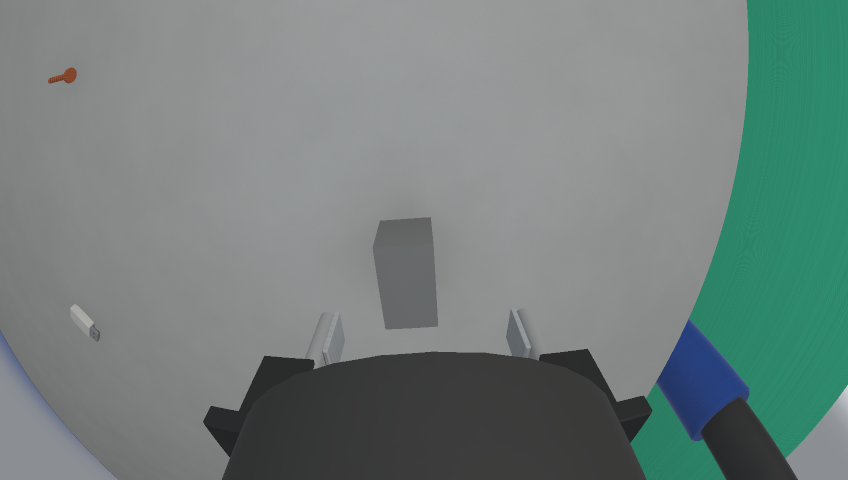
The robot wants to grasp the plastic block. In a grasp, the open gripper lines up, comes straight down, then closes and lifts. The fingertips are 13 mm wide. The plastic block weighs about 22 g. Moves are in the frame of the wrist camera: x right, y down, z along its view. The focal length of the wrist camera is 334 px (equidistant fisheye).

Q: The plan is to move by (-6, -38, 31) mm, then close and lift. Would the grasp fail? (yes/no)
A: no

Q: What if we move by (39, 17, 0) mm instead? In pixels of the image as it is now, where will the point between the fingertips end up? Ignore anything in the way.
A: (532, 367)

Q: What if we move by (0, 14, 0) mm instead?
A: (425, 363)

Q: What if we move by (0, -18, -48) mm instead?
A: (426, 300)
